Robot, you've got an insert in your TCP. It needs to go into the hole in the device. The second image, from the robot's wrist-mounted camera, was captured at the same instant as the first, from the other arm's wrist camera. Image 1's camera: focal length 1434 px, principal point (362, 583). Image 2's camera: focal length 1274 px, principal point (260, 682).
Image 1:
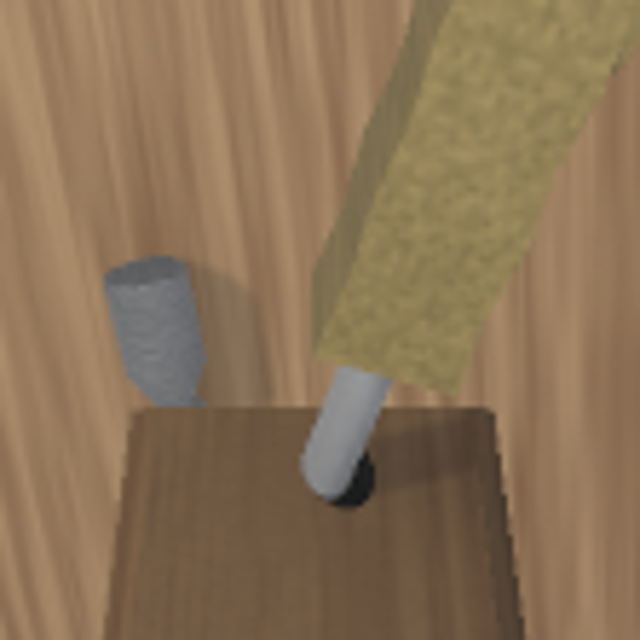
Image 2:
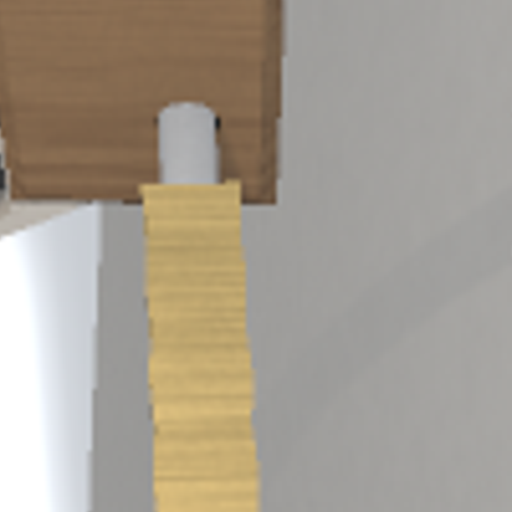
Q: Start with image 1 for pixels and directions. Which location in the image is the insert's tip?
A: (325, 470)
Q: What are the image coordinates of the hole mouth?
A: (345, 476)
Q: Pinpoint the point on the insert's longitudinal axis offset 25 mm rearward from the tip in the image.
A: (500, 52)
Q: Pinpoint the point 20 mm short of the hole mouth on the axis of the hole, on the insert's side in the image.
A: (350, 152)
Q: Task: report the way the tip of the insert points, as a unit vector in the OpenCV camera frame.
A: [-0.33, 0.69, 0.64]
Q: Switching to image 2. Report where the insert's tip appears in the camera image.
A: (186, 114)
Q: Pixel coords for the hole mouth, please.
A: (188, 122)
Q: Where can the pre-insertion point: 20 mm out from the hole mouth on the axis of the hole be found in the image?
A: (184, 279)
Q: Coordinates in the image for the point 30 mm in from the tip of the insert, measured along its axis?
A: (203, 444)
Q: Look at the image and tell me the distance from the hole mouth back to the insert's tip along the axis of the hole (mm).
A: 0.6 mm
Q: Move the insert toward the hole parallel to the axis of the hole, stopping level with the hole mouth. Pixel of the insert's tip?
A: (186, 110)
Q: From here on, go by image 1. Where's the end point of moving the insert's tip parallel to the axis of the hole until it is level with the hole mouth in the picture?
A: (325, 478)
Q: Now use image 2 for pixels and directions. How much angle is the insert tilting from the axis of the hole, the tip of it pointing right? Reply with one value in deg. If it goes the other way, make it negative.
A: -4
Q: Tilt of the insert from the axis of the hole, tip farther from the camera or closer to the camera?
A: closer
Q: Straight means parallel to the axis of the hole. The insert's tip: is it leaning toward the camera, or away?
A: toward
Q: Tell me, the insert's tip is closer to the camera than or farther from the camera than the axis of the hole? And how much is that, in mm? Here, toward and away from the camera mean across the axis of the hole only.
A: closer, 1.1 mm
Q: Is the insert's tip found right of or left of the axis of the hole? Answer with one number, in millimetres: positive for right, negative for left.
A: -0.2
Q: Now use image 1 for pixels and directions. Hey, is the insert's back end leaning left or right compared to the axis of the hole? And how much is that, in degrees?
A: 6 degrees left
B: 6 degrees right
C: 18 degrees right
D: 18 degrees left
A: C
